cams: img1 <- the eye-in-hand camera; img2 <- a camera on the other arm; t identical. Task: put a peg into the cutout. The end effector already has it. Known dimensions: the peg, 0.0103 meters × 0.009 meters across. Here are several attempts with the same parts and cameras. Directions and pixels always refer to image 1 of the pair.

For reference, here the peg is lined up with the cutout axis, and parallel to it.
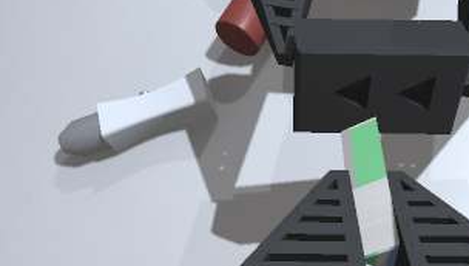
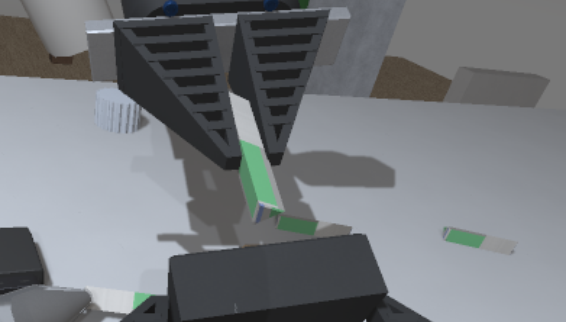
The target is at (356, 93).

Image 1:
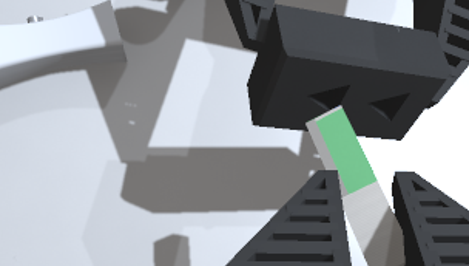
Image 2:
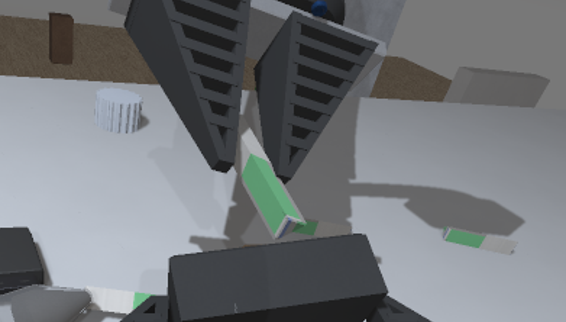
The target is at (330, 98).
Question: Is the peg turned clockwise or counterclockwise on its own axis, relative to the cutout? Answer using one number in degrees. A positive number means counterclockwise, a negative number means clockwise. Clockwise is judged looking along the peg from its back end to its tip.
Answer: 9

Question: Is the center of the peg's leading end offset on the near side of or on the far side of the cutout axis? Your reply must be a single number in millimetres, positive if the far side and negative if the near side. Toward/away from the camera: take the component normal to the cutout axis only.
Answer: -4.8

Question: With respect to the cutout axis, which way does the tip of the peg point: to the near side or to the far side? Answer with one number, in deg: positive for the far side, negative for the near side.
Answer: -6

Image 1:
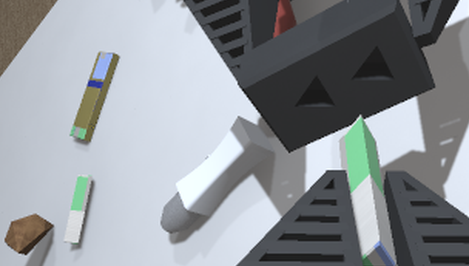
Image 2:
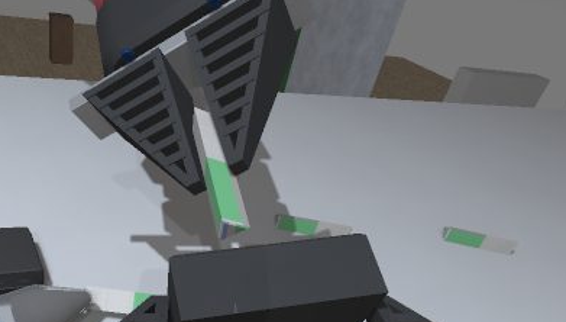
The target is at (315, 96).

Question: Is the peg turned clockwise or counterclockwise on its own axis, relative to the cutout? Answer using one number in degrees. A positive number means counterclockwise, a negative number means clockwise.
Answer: -1

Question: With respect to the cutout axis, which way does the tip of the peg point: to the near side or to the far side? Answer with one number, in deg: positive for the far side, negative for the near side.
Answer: 1

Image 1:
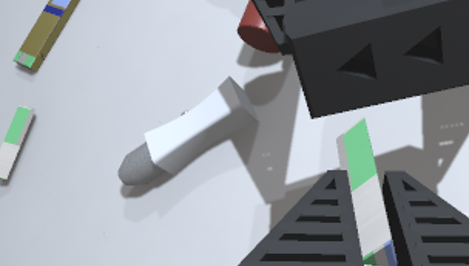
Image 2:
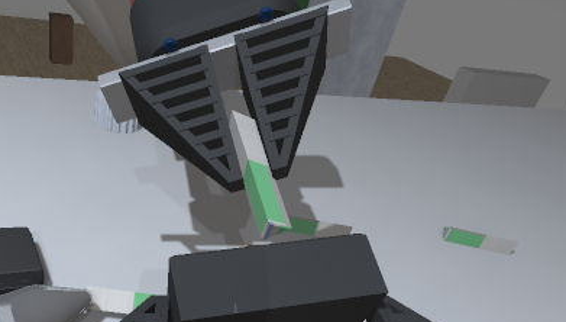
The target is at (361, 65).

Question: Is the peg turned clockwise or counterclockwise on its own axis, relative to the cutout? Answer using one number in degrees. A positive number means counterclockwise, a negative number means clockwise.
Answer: 1

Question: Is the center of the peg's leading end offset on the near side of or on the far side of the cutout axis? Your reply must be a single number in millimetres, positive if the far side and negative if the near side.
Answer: 9.4

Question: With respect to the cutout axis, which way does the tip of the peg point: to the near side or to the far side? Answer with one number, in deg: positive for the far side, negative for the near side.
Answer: 2

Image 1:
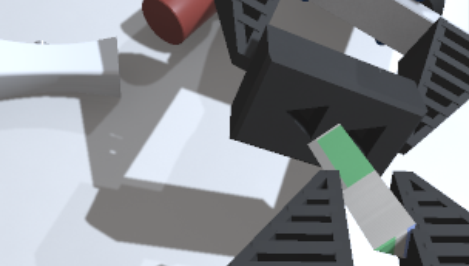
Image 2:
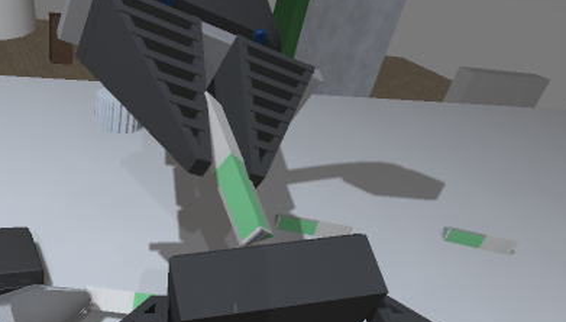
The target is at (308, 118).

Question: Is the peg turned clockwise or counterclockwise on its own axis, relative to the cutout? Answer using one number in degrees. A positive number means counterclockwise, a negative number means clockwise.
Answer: 23

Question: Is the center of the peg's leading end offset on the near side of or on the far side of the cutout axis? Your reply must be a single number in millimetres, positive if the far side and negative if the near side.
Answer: 1.5

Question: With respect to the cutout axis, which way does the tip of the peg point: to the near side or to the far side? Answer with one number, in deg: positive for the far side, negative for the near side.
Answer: 4

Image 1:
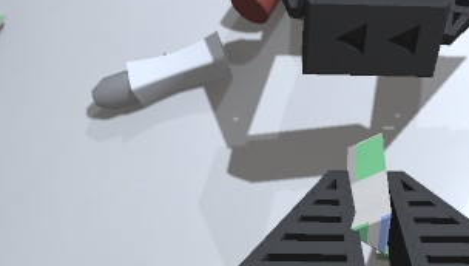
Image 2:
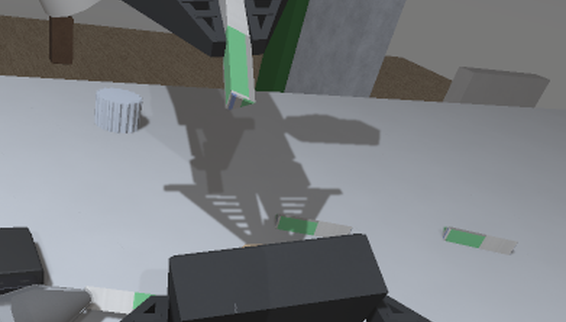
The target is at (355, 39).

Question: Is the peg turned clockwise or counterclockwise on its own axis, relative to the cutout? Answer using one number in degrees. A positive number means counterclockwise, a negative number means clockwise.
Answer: 1

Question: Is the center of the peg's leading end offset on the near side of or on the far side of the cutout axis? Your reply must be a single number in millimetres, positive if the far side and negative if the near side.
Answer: -0.5

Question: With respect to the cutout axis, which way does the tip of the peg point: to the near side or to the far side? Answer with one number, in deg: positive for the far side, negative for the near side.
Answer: 17
